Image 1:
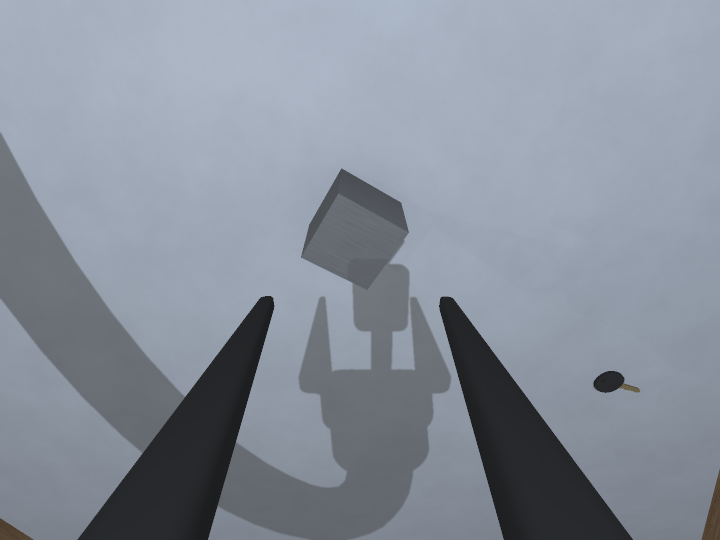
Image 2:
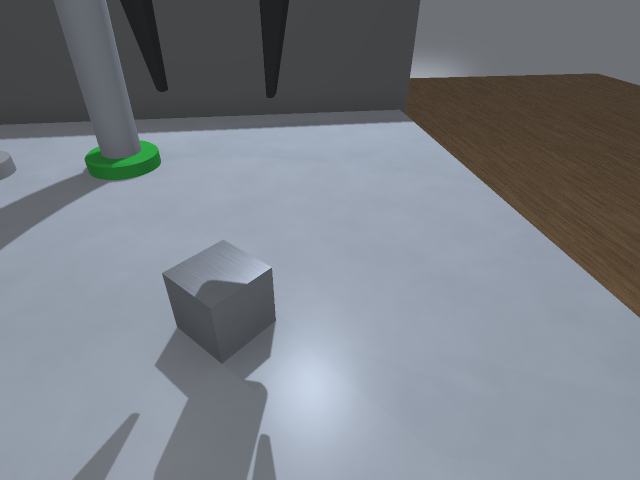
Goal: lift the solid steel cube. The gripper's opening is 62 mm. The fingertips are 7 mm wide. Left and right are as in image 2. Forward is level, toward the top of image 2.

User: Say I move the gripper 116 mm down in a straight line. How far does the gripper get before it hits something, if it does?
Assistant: All the way
